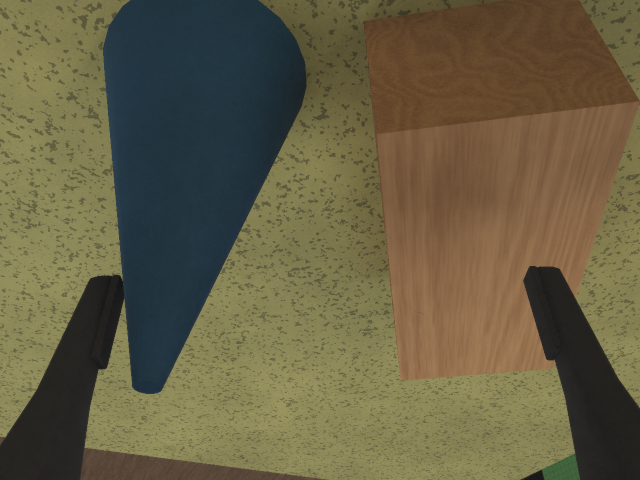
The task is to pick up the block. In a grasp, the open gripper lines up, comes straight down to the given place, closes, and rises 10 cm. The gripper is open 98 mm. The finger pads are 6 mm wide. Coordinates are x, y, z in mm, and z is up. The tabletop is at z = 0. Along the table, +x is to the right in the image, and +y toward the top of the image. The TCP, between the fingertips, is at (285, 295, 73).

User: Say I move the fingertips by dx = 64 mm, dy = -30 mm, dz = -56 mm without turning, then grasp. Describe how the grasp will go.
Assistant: It's held firmly, and lifts cleanly.

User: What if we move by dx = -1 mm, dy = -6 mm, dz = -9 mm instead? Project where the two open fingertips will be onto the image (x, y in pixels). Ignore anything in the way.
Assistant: (133, 268) and (507, 260)

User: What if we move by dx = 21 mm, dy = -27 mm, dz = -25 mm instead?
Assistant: (230, 266) and (549, 259)

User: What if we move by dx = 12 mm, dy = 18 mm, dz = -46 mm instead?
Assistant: (184, 103) and (545, 95)
